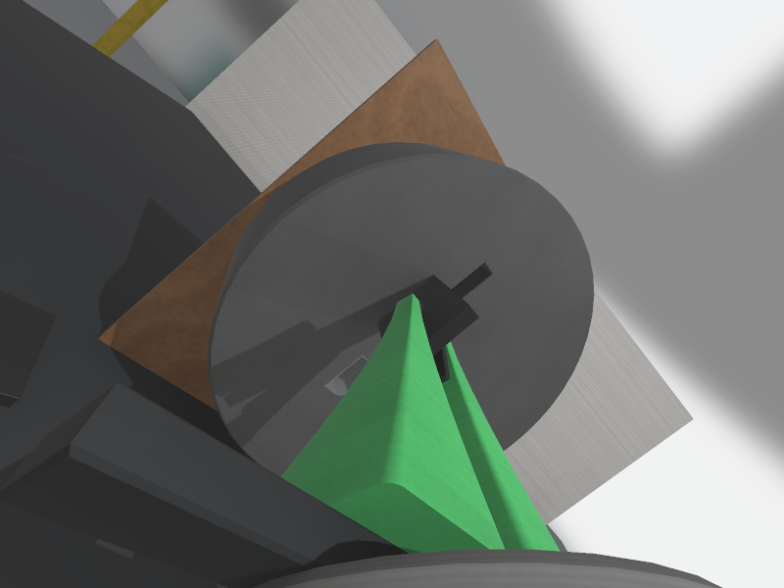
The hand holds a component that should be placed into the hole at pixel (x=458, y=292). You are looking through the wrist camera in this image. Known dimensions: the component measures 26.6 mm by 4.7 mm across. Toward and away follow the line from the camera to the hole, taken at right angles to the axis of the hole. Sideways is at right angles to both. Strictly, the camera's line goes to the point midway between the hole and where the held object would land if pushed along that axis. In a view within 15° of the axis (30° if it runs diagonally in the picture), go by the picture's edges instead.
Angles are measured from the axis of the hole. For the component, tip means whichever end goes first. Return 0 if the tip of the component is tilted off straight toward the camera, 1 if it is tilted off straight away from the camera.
1
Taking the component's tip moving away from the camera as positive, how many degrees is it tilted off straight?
15.2°
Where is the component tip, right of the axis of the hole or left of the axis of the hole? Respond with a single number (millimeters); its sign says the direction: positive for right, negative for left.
-16
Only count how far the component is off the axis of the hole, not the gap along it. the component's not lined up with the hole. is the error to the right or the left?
to the left
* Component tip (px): (409, 303)
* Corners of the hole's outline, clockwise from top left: (424, 311), (484, 263), (492, 274), (433, 321)
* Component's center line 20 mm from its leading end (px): (419, 319)
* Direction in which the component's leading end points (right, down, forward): [-0.11, -0.23, 0.97]
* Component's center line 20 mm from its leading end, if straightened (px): (428, 332)
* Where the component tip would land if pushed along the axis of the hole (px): (408, 301)
